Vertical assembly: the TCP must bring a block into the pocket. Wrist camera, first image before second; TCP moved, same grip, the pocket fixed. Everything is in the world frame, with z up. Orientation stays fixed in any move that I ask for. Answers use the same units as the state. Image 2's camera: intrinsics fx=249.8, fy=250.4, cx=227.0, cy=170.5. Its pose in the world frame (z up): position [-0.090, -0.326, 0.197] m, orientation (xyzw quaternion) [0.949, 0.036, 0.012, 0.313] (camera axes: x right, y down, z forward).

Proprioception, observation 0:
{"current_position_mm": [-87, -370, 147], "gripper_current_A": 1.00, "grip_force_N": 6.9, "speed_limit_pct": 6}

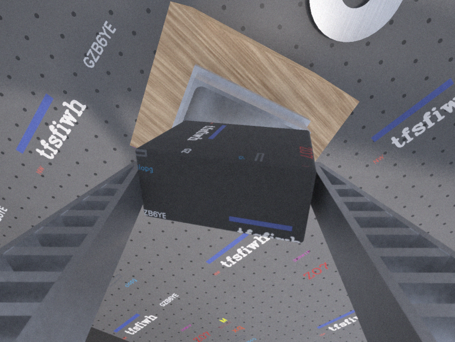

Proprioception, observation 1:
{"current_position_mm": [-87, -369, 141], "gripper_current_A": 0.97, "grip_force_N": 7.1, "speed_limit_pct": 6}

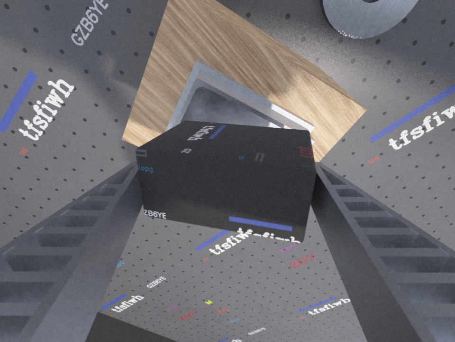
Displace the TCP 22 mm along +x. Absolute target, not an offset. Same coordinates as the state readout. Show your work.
Now at [-87, -369, 141]
Move by [22, 0, 0]
x: -87 + 22 = -65
y: -369 + 0 = -369
z: 141 + 0 = 141
=> [-65, -369, 141]

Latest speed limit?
6%

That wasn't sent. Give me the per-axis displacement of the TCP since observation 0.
[0, 1, -6]
